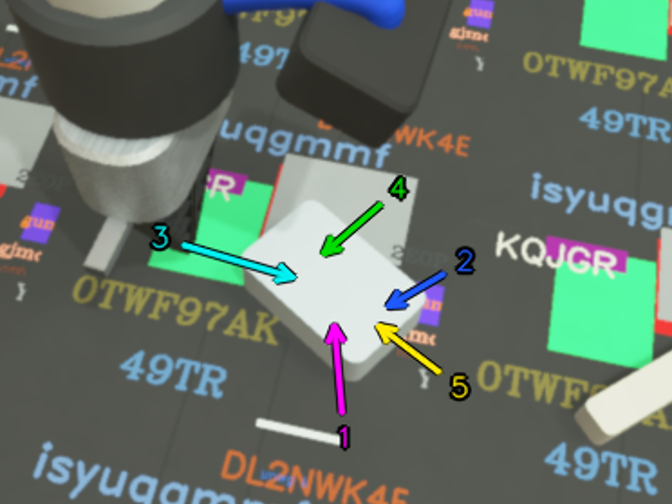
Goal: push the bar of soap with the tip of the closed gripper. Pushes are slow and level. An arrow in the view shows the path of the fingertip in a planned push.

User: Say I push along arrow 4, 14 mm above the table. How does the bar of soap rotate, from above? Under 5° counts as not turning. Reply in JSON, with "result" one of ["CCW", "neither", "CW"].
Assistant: {"result": "CCW"}
